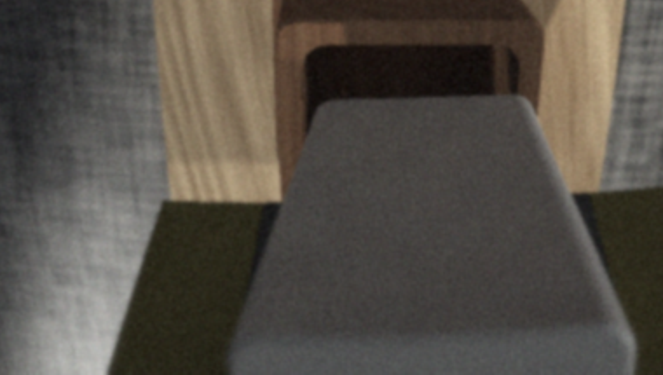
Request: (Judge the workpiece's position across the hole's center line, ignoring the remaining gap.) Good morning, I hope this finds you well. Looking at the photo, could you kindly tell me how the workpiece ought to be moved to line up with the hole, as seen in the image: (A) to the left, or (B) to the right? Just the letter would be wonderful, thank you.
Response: A
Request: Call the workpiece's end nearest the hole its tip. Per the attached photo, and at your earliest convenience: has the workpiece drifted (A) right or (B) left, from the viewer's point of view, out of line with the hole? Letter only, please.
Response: A
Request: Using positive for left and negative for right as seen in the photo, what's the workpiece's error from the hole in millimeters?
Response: -1 mm
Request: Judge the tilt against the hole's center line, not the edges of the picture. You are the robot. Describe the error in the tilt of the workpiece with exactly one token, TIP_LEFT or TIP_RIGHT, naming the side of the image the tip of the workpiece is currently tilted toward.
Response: TIP_RIGHT
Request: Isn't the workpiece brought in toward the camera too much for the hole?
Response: No
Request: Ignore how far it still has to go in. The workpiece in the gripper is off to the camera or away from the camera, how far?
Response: Away from the camera, 2 mm.
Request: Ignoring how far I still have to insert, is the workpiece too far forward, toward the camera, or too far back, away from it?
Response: It's too far back.
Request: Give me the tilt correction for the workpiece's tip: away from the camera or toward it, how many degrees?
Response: Toward the camera, 8.7°
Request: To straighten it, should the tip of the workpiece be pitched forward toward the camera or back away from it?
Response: The tip should be pitched forward toward the camera.
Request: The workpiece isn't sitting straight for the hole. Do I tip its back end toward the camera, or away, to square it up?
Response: Away
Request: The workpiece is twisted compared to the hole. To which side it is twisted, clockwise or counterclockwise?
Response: Counterclockwise
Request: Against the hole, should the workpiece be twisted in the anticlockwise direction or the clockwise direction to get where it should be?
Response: clockwise
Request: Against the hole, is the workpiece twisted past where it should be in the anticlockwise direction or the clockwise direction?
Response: anticlockwise
